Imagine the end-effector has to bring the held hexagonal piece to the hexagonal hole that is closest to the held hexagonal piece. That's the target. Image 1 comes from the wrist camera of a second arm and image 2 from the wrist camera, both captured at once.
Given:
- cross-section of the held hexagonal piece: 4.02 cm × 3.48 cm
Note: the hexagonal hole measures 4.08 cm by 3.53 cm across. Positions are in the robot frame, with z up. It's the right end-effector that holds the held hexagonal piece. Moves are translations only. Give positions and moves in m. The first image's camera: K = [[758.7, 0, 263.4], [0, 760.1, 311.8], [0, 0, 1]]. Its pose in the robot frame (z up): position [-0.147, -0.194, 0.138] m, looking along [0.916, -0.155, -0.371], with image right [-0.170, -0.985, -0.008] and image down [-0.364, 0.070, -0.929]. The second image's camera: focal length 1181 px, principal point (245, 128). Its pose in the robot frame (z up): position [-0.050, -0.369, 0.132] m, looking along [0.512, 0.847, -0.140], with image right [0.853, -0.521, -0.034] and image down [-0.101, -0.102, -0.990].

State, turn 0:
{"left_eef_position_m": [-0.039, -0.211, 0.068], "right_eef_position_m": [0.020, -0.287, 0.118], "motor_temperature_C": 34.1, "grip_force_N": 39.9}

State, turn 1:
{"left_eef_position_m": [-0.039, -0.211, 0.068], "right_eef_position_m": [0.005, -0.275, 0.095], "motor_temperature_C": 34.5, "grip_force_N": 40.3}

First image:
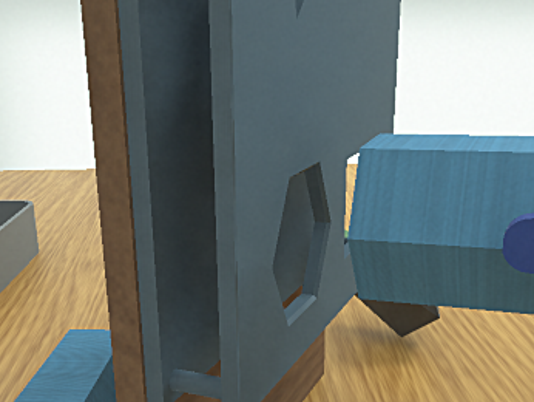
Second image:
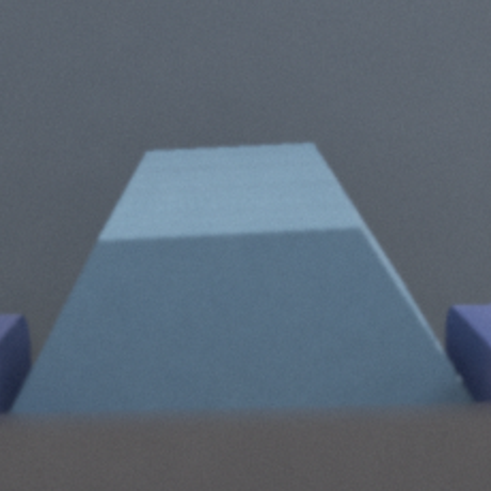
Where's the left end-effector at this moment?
[-0.039, -0.211, 0.068]
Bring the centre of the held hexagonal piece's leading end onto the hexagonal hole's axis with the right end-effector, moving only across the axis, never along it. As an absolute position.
[0.007, -0.276, 0.086]
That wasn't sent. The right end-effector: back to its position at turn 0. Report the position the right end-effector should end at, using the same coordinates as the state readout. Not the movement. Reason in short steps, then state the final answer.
Now at [0.005, -0.275, 0.095]
Move by [0.015, -0.012, 0.023]
x: 0.005 + 0.015 = 0.020
y: -0.275 - 0.012 = -0.287
z: 0.095 + 0.023 = 0.118
So: [0.020, -0.287, 0.118]
